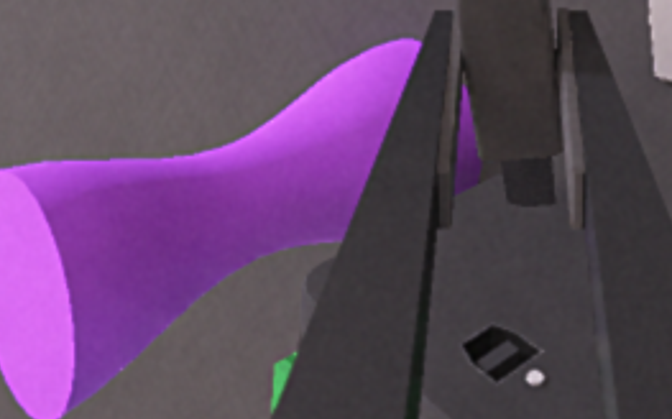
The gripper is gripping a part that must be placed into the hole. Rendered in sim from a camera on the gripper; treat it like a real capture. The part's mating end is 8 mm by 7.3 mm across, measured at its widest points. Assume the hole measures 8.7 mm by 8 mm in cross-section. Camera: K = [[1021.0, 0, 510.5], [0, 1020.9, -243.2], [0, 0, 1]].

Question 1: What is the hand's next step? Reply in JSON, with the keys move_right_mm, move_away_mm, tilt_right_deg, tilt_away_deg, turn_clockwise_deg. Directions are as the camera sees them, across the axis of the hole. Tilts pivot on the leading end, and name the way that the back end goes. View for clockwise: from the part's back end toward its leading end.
{"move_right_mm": -2.4, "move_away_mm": -19.3, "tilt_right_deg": 11, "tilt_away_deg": 15, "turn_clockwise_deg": 43}
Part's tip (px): (530, 187)
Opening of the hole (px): (498, 350)
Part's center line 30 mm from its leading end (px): (507, 27)
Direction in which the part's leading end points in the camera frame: [0.12, 0.92, 0.38]
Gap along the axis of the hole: 12.7 mm
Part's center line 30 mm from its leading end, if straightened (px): (549, 1)
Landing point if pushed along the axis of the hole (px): (523, 263)
